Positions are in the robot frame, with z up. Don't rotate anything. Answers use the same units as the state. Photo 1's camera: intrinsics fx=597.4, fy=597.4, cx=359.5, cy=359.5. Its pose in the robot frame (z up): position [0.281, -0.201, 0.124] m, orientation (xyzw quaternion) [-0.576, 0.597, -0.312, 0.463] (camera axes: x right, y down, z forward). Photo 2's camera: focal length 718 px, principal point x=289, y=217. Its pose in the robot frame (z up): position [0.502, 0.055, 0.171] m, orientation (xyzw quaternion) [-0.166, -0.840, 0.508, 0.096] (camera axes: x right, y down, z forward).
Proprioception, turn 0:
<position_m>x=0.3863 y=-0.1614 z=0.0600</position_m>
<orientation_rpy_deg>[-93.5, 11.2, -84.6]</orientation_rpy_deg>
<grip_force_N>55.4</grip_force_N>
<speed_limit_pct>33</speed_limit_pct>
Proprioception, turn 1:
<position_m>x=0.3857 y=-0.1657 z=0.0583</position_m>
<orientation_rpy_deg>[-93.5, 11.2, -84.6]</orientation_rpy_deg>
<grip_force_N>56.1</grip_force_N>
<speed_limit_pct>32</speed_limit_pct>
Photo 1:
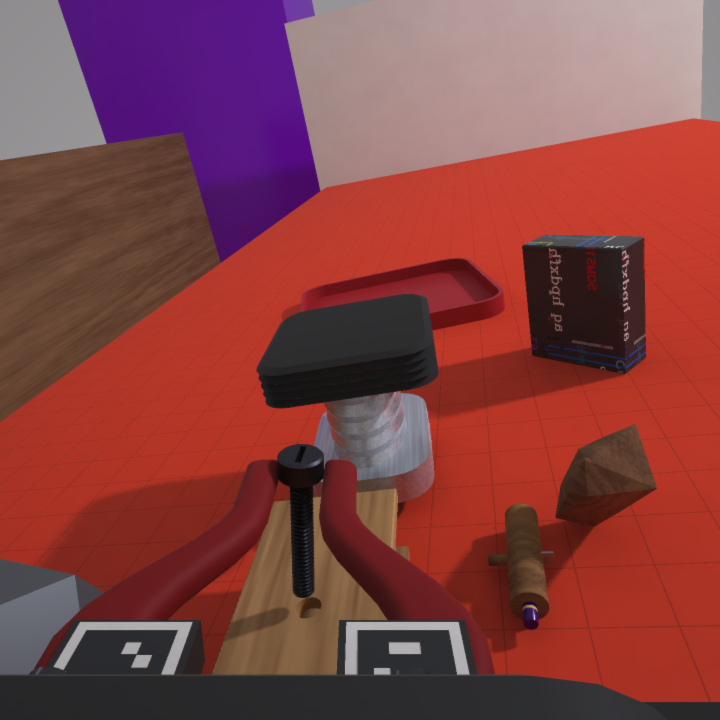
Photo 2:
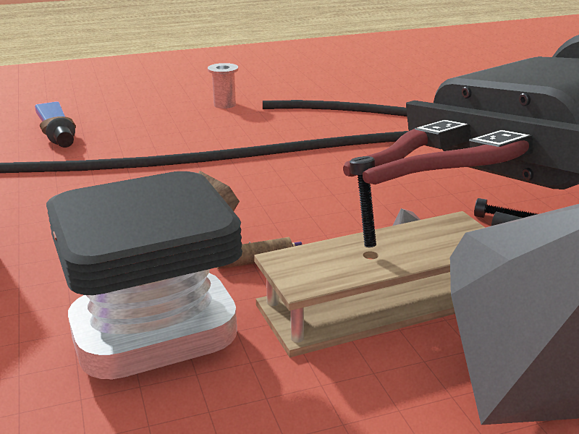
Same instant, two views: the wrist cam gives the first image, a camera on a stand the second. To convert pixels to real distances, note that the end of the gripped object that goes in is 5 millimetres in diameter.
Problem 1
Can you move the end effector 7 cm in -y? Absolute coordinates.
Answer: x=0.3857 y=-0.2357 z=0.0583
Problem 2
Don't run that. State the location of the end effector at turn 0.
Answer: x=0.3863 y=-0.1614 z=0.0600
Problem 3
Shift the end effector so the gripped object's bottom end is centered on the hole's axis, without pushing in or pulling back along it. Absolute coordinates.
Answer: x=0.3853 y=-0.1657 z=0.0583
